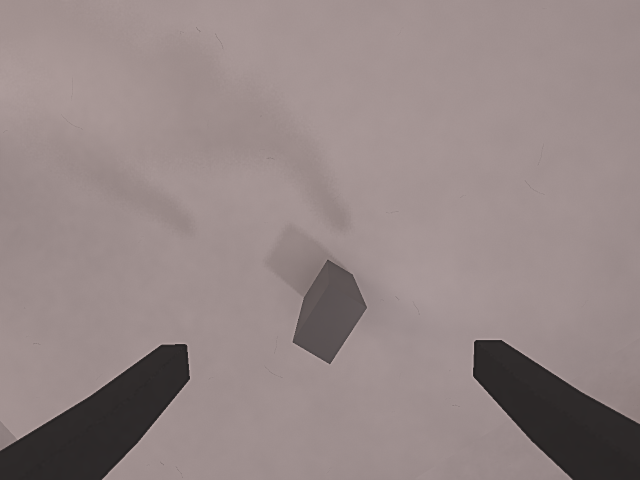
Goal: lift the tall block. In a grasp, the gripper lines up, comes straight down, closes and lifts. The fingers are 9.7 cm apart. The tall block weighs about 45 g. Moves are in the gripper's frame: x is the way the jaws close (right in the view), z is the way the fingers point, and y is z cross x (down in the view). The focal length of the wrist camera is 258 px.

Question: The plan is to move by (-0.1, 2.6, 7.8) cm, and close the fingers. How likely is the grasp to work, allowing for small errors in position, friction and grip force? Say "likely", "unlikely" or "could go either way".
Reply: unlikely
